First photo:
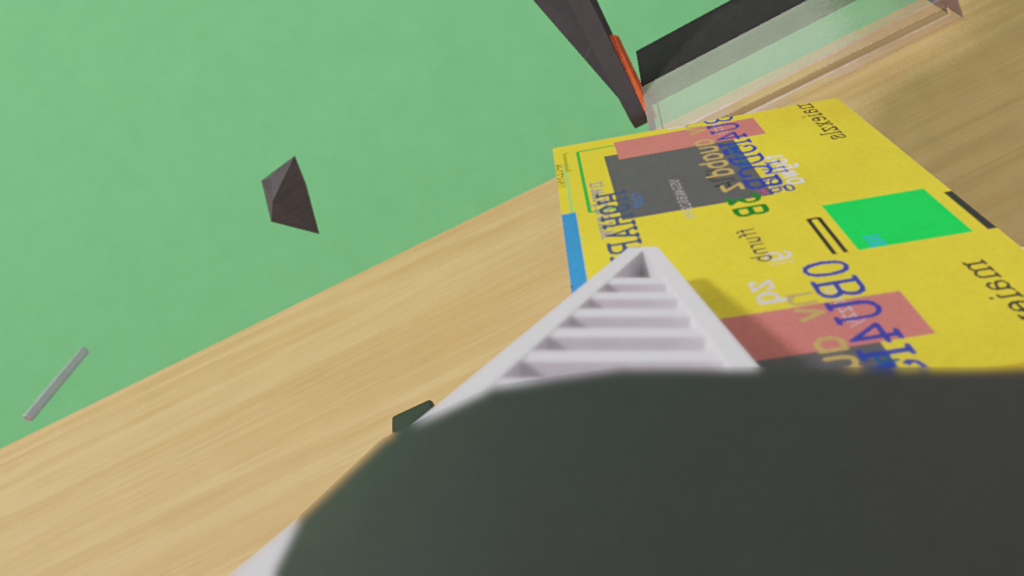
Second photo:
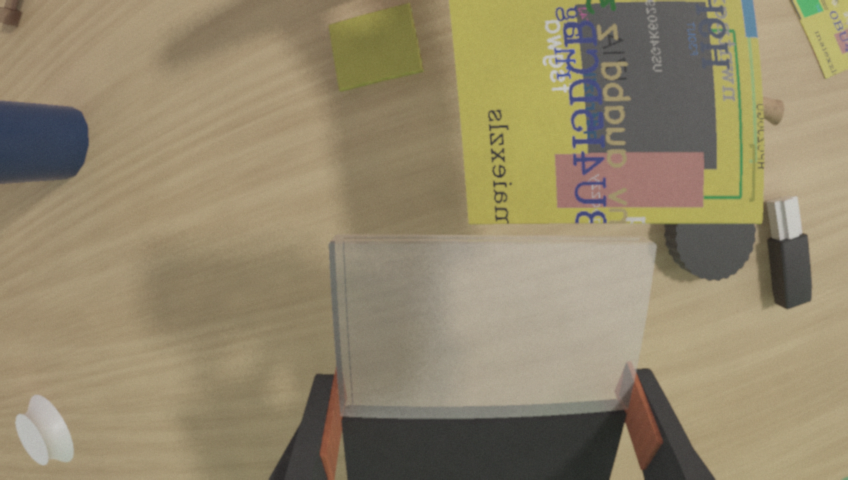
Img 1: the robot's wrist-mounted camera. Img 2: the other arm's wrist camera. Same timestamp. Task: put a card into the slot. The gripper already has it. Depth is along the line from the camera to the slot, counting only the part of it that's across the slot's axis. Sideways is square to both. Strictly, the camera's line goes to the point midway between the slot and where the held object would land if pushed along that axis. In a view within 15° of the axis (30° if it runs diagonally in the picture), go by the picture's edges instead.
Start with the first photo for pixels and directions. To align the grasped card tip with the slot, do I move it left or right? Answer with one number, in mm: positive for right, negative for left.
20.5
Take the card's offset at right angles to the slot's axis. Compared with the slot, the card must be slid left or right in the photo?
Right
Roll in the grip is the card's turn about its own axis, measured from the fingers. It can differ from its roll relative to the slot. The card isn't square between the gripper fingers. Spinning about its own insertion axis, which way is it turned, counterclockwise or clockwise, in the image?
counterclockwise
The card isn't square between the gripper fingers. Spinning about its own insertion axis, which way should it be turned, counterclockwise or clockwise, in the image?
clockwise
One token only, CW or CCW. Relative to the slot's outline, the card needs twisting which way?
CCW
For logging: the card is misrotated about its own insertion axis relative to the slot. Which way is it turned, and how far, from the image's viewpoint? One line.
clockwise 20 degrees
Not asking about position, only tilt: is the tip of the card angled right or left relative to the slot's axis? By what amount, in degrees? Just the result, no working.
5° left
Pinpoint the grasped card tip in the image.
(692, 125)
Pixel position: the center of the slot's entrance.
(799, 84)
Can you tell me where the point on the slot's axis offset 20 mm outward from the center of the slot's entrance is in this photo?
(825, 120)
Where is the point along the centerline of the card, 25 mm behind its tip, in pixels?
(721, 172)
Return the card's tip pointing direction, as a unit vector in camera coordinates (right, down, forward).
[0.00, -0.48, 0.88]
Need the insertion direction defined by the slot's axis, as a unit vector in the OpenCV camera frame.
[0.08, -0.52, 0.85]
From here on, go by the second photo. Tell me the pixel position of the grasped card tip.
(617, 223)
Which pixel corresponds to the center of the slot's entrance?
(499, 238)
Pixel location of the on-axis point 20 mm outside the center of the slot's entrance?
(502, 122)
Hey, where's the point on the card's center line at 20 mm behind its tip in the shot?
(613, 106)
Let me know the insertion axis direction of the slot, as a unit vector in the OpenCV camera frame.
[0.00, 0.97, 0.25]
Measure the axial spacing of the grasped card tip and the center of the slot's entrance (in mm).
3.7
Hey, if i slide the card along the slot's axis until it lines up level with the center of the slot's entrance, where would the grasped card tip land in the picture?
(615, 243)
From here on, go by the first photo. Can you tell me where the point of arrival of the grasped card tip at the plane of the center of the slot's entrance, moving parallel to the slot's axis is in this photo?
(690, 118)
